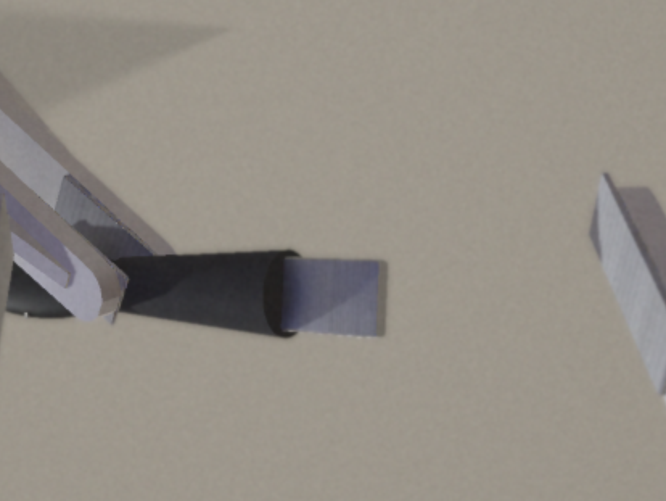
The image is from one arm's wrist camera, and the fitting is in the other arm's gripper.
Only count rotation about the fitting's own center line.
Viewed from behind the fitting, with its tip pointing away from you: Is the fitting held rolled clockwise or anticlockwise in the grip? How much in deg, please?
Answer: Anticlockwise, 17 degrees
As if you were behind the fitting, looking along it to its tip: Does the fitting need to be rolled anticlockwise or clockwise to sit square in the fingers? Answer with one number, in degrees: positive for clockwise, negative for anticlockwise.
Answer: 17
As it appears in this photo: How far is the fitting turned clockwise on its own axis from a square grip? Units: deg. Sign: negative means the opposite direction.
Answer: 17
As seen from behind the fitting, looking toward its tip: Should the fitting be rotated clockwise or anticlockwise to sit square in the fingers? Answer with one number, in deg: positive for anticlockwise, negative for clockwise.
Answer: -17
